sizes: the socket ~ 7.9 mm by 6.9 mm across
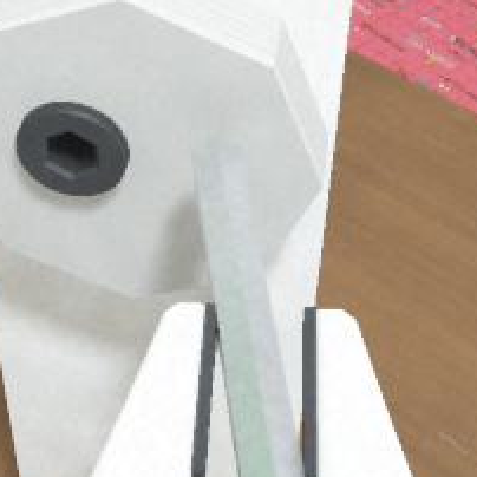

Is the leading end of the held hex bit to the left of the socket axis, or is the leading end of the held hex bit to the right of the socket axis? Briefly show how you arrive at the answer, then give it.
Tip at (215, 155), socket at (70, 156)
Gap along the axis ≈ 4.9 mm
Pushed straight in, it lands at (220, 132)
Its miss has a component of 137.2 px to the right
Scale that way ≈ 7.23 px/mm
Offset = 137.2 / 7.23 = 19.0 mm
Answer: right
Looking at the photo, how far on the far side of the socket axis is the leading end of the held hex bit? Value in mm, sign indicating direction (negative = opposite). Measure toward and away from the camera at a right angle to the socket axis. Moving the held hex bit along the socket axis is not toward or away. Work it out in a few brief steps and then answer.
Tip at (215, 155), socket at (70, 156)
Gap along the axis ≈ 4.9 mm
Pushed straight in, it lands at (220, 132)
Its miss has a component of 65.1 px nearer to the camera
Scale that way ≈ 5.39 px/mm
Offset = 65.1 / 5.39 = 12.1 mm
Answer: -12.1
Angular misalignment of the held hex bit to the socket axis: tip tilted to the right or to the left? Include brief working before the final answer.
Tip at (215, 155)
30 mm back along its center line: (245, 327)
If it were straight, that would be at (177, 325)
The difference has a component of 64.9 px to the right
At about 8.74 px/mm, that's 64.9 / 8.74 = 7.4 mm
Its rear end leans asin(7.4 / 30) = 14° that way, so its tip points to the left
Answer: left
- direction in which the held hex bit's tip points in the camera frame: [-0.12, -0.68, 0.72]
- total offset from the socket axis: 22.5 mm
